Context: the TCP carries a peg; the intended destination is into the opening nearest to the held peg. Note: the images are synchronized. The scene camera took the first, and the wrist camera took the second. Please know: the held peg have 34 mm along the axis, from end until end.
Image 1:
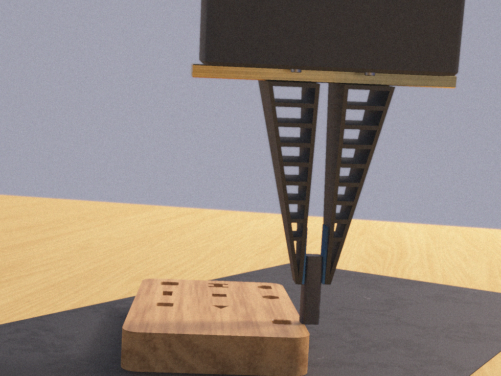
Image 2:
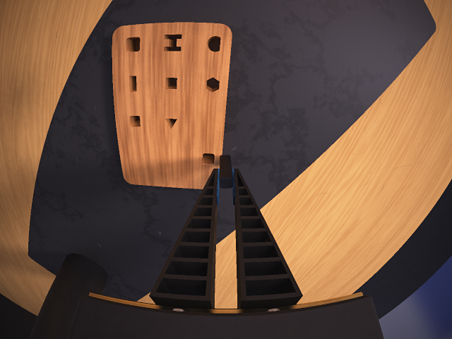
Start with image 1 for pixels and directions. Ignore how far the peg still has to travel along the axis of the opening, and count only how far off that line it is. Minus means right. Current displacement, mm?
-13.4 mm

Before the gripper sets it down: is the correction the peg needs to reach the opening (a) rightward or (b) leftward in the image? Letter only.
b

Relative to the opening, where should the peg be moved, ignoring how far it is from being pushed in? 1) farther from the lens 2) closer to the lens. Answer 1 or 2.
2

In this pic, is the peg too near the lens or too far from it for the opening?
Too far
